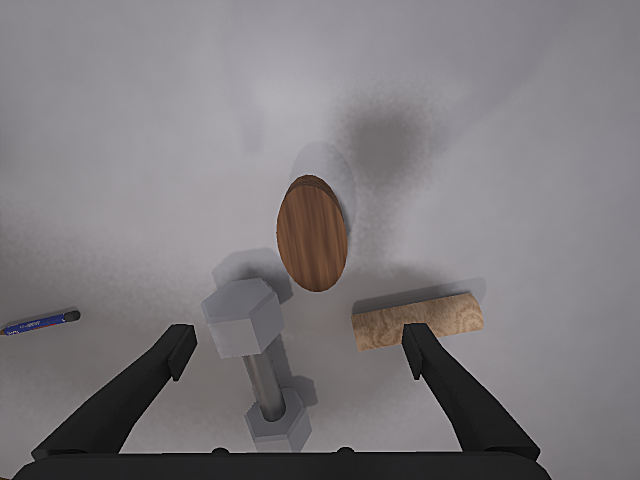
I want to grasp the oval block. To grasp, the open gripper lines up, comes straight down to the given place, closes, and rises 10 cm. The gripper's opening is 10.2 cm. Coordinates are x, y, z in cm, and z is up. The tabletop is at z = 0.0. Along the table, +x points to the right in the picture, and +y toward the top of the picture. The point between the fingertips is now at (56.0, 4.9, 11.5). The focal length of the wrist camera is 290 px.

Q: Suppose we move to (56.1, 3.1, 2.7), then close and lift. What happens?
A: It's held firmly, and lifts cleanly.

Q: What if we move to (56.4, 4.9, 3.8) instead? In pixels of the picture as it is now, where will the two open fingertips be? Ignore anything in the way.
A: (242, 260) and (380, 260)

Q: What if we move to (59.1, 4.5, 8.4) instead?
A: (269, 302) and (439, 302)

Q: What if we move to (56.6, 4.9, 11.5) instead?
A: (208, 333) and (414, 333)

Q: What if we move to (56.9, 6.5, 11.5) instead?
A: (209, 306) and (426, 305)

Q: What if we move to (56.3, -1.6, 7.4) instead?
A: (238, 365) and (381, 364)

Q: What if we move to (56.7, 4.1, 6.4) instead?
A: (238, 290) and (391, 289)

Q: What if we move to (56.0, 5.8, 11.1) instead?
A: (195, 313) and (402, 312)

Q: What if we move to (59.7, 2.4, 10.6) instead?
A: (276, 356) and (459, 355)
